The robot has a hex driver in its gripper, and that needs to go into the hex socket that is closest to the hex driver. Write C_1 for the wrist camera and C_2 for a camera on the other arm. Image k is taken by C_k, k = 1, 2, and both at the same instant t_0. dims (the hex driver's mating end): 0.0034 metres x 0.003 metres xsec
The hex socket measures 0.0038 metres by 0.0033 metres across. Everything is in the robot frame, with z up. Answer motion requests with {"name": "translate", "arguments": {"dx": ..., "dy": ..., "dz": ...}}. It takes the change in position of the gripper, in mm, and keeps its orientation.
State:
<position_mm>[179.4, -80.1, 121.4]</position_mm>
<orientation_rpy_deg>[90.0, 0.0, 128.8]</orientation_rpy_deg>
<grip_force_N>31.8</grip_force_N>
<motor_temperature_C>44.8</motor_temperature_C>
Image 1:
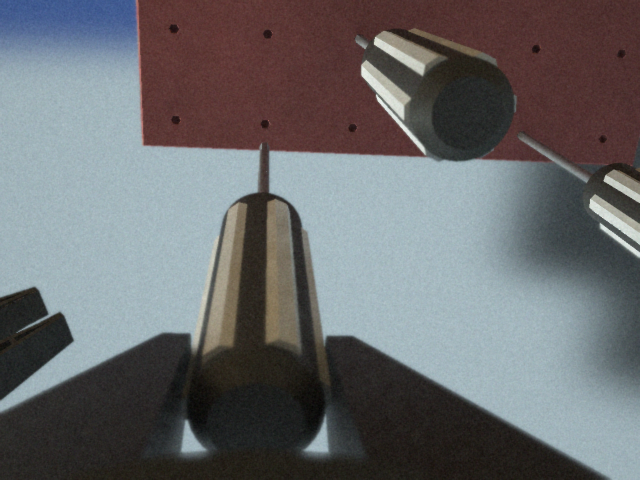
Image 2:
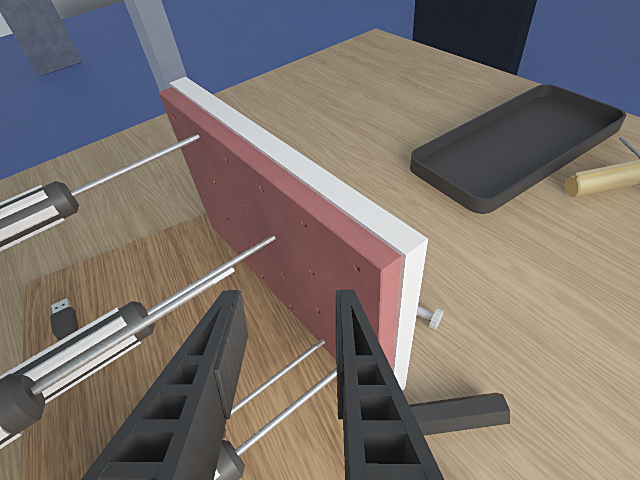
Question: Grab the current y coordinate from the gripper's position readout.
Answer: -80.1 mm

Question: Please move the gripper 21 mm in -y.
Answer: {"name": "translate", "arguments": {"dx": 0.0, "dy": -21.0, "dz": 0.0}}
